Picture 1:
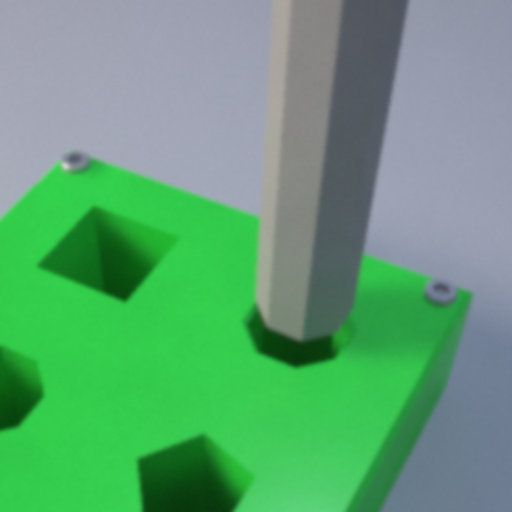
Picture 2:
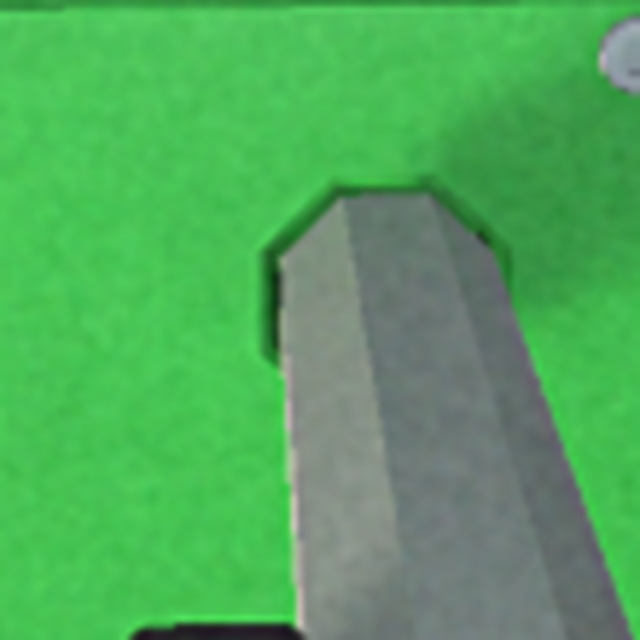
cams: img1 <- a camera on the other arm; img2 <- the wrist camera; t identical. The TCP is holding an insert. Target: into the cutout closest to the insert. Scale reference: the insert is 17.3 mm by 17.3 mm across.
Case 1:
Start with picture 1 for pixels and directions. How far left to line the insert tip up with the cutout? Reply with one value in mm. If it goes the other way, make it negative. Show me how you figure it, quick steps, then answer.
Tip at [304, 303], cutout at [299, 325]
Gap along the axis ≈ 4.9 mm
Pushed straight in, it lands at [302, 321]
Its miss has a component of 2.7 px right
Scale that way ≈ 5.17 px/mm
Offset = 2.7 / 5.17 = 0.5 mm
So: 0.5
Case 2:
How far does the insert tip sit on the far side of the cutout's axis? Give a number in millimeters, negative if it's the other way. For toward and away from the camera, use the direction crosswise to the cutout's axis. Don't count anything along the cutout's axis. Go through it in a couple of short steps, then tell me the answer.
Picture 1: tip at [304, 303], cutout at [299, 325]
Picture 2: tip at [387, 299], cutout at [385, 300]
Let g be the gap along the axis, d the offset away from picture 1's camera, and s the offset to the right in picture 1
s ≈ 0.5 mm
In picture 1 it looks 4.3 mm out along the axis: 0.69 g + 0.72 d = 4.3
In picture 2 it looks 0.0 mm out along the axis: 0.26 g - 0.94 d - 0.24 s = 0.0
Solving: g = 4.9 mm, d = 1.2 mm
So: 1.2
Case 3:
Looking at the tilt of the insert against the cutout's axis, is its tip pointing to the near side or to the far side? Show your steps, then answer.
If it were straight, the insert would be seen about 45° from end-on
It's seen about 42° from end-on
Its rear end leans 45 - 42 = 3° to the near side, so its tip points to the far side
So: far side
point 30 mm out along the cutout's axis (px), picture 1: [312, 202]
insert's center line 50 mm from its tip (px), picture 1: [331, 76]
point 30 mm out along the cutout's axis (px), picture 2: [399, 409]
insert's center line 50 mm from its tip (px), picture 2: [437, 544]
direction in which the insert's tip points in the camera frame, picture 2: [-0.07, -0.13, 0.99]
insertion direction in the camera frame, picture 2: [-0.04, -0.09, 1.00]
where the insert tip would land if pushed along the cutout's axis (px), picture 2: [385, 284]
